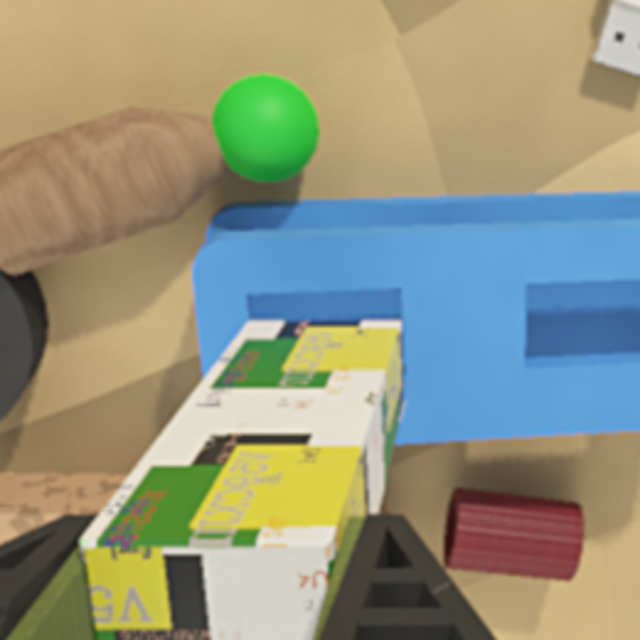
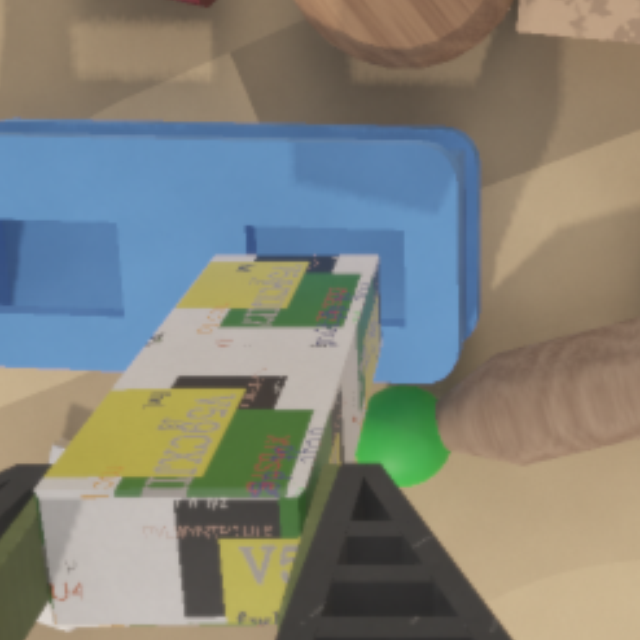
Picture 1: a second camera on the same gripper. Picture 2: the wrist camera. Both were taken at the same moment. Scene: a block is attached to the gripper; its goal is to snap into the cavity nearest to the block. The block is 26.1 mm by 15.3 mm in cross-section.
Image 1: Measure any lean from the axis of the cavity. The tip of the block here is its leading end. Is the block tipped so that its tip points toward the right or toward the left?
Its tip points toward the right.
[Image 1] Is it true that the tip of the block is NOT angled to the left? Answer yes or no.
yes
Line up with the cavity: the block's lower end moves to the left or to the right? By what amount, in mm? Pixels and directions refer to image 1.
0 mm
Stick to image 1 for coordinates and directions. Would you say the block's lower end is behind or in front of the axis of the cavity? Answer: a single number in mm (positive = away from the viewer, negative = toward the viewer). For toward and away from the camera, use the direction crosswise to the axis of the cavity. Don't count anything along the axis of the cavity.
0
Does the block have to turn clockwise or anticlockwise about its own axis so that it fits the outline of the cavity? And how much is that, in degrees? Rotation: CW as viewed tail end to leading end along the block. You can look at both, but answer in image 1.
0°
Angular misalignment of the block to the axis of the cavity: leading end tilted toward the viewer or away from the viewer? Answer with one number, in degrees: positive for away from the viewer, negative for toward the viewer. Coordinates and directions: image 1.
+3
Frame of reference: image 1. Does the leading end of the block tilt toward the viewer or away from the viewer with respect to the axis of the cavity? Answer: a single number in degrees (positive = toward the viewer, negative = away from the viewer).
-3
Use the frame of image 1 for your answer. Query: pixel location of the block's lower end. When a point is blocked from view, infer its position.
[328, 362]
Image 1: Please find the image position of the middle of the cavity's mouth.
[327, 335]
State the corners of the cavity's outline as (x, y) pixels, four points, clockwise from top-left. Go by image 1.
[246, 294], [401, 288], [404, 374], [254, 381]
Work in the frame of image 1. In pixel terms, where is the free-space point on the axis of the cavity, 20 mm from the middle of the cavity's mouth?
[326, 376]
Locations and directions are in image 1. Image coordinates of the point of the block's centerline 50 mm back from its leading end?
[272, 479]
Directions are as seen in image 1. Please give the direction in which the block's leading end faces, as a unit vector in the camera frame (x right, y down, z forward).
[-0.02, -0.33, 0.94]
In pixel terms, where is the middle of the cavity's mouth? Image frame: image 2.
[325, 276]
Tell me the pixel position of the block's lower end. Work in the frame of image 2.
[300, 299]
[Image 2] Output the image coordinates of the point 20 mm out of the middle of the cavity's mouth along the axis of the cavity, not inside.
[292, 305]
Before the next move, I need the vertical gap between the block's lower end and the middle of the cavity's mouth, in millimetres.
15 mm
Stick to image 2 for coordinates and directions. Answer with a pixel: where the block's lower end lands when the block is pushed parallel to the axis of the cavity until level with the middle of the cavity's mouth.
[324, 278]
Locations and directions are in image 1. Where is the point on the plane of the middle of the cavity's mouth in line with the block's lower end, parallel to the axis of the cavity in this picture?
[329, 333]
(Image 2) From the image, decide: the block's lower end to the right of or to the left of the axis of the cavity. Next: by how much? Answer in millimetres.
0 mm
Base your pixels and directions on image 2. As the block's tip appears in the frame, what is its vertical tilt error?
Tip tilted up
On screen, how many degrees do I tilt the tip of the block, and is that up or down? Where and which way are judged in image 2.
4°, down
